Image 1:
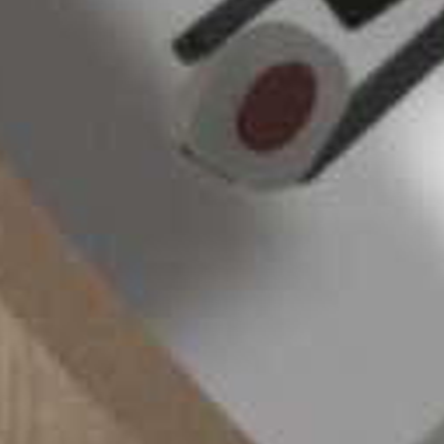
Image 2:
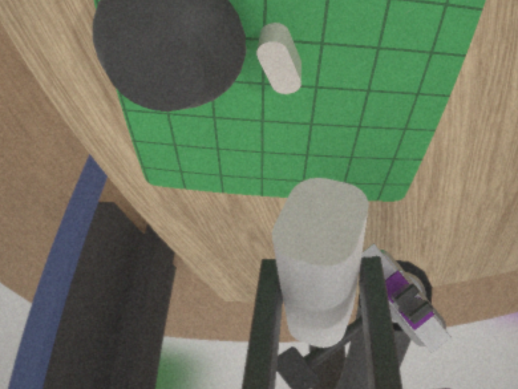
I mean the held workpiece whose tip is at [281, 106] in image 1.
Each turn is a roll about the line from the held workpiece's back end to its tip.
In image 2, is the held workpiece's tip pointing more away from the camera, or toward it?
Away
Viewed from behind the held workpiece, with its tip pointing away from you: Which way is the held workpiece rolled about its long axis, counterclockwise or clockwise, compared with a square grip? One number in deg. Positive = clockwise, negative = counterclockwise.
18.9
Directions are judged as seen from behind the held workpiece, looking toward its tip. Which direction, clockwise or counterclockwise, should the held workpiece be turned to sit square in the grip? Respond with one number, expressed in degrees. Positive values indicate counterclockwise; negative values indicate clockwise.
18.9
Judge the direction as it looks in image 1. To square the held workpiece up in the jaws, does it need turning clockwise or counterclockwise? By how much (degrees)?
18.9° clockwise
